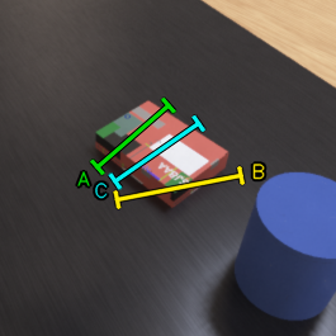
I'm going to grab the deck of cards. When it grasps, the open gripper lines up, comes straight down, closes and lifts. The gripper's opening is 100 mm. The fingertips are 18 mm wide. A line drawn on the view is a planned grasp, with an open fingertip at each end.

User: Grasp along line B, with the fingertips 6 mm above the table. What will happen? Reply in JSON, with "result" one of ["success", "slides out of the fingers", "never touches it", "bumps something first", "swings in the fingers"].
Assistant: {"result": "slides out of the fingers"}
